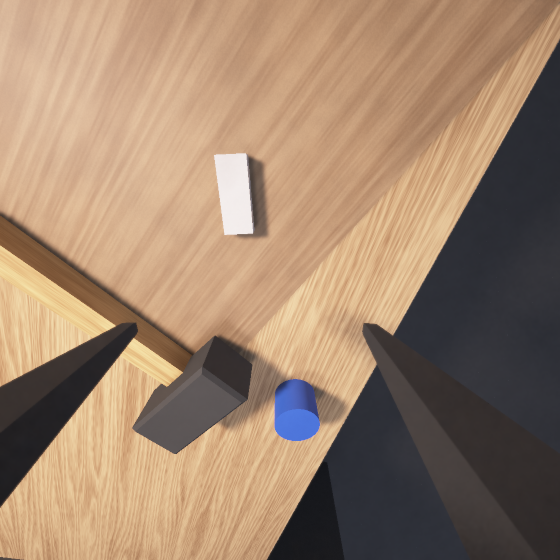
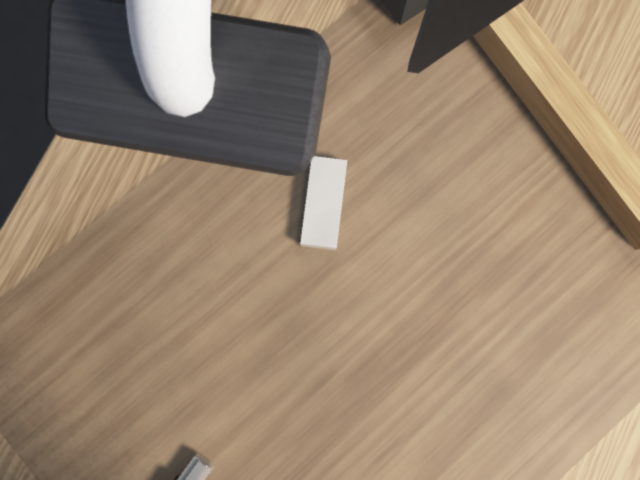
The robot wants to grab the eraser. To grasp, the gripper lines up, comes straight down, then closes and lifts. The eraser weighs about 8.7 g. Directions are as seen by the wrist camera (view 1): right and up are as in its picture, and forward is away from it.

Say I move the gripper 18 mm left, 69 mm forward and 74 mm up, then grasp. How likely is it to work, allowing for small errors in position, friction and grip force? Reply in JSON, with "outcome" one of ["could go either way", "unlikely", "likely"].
{"outcome": "likely"}
